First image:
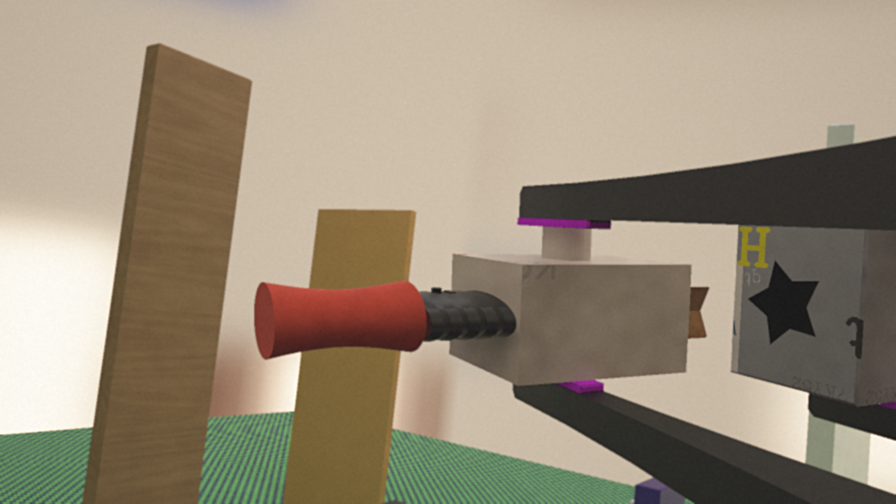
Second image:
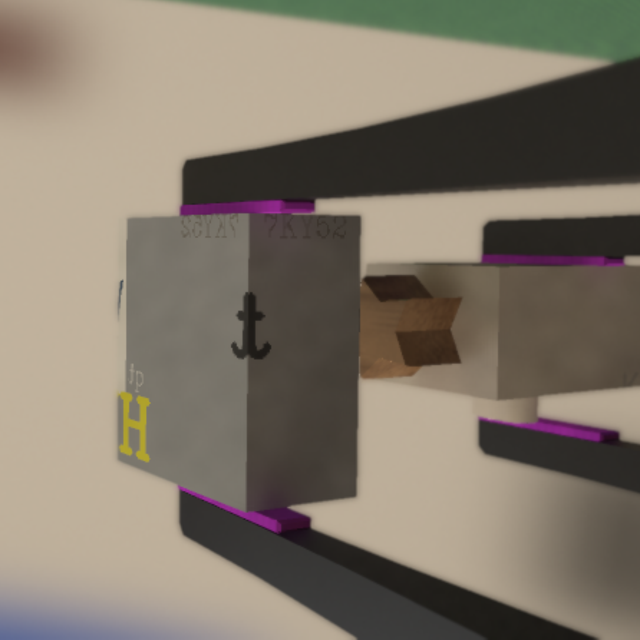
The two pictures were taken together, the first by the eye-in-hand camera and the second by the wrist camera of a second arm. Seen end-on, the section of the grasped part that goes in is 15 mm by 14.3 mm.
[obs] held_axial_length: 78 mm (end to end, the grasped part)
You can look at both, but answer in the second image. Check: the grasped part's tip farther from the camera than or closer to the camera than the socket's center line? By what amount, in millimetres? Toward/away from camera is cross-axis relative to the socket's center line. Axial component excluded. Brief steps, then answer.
The second image: tip at (373, 329), socket at (275, 343)
The first image: tip at (684, 307), socket at (784, 304)
Let g be the gap along the axis, d the offset away from the second image's camera, and s the offset downward in the second image
s ≈ -1.3 mm
In the second image it looks 13.5 mm out along the axis: 0.79 g - 0.61 d = 13.5
In the first image it looks 17.1 mm out along the axis: 0.63 g + 0.75 d - 0.21 s = 17.1
Solving: g = 20.9 mm, d = 4.9 mm
Answer: farther, 4.9 mm
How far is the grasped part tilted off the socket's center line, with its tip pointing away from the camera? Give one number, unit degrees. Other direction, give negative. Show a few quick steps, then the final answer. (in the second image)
Tip at (373, 329)
50 mm back along its center line: (603, 318)
If it were straight, that would be at (611, 318)
The difference has a component of 7.9 px farther from the camera
At about 5.64 px/mm, that's 7.9 / 5.64 = 1.4 mm
Its rear end leans asin(1.4 / 50) = 2° that way, so its tip points closer to the camera
Answer: -2
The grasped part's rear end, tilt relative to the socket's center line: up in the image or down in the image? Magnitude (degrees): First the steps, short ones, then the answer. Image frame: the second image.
Tip at (373, 329)
50 mm back along its center line: (603, 318)
If it were straight, that would be at (611, 318)
The difference has a component of 0.6 px up in the image
At about 6.17 px/mm, that's 0.6 / 6.17 = 0.1 mm
Its rear end leans asin(0.1 / 50) = 0° that way
Answer: 0°
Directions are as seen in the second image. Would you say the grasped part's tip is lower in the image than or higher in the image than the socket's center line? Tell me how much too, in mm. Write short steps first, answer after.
Tip at (373, 329), socket at (275, 343)
Gap along the axis ≈ 20.9 mm
Pushed straight in, it lands at (251, 334)
Its miss has a component of 10.1 px up in the image
Scale that way ≈ 7.69 px/mm
Offset = 10.1 / 7.69 = 1.3 mm
Answer: higher, 1.3 mm
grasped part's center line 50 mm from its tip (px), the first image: (442, 314)
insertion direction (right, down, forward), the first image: [0.90, 0.01, 0.44]
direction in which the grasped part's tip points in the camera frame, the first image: [0.91, 0.01, 0.41]
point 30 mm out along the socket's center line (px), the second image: (448, 335)
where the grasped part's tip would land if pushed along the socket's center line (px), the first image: (762, 304)
